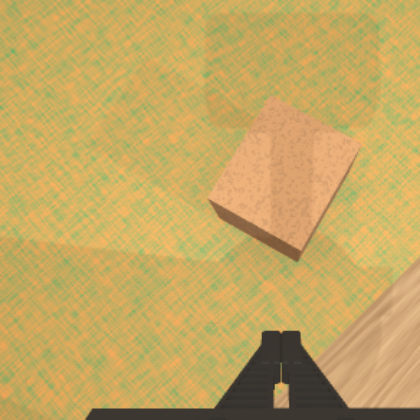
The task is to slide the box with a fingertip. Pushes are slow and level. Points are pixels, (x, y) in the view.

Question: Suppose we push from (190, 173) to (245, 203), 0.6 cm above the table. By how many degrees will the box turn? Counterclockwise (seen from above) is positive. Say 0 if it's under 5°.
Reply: 36
